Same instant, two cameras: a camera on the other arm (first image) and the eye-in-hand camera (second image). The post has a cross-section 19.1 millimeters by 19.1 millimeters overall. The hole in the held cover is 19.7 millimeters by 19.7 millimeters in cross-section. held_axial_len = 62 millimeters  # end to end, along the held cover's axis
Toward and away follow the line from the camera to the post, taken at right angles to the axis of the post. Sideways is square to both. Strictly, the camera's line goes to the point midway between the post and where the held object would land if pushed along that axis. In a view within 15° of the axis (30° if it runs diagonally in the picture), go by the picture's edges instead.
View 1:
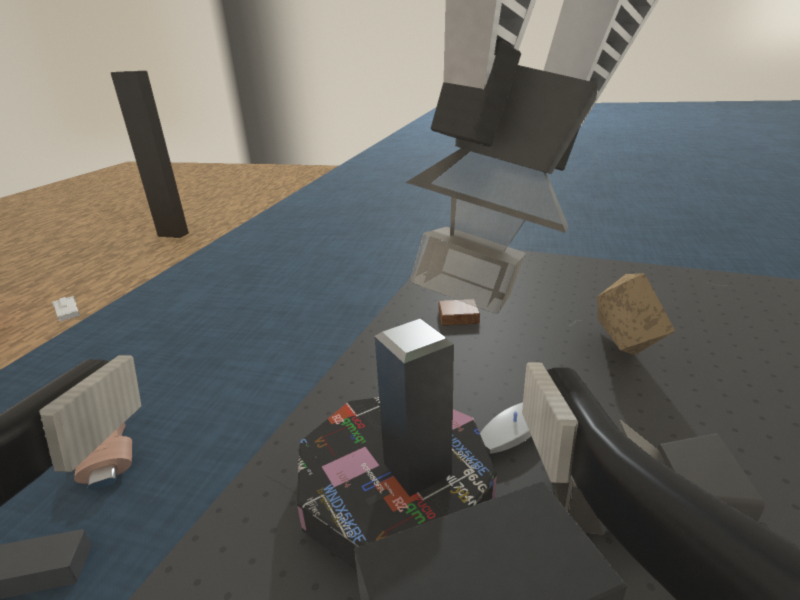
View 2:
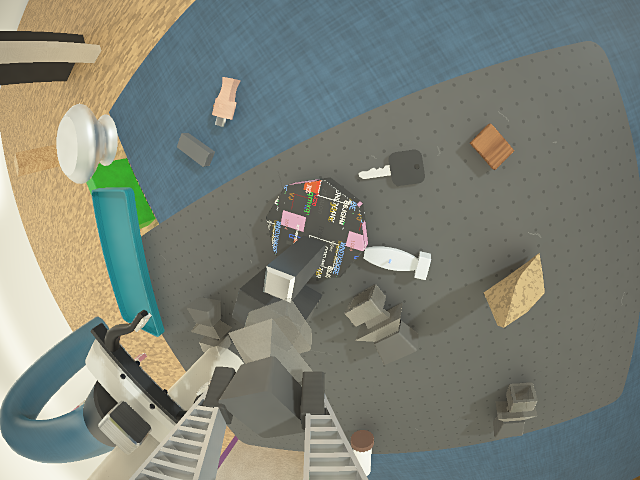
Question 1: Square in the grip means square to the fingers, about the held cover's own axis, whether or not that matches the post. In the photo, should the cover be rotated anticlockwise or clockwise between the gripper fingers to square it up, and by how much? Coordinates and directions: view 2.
It should be rotated 25° clockwise between the fingers.

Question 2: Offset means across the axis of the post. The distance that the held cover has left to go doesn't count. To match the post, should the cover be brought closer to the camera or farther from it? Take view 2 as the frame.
Closer

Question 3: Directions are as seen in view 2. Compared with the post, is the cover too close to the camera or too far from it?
Too far

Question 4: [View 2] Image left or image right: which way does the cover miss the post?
Image right

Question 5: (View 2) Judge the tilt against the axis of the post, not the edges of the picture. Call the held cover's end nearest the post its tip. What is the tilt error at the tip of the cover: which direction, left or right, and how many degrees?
Left, 18°
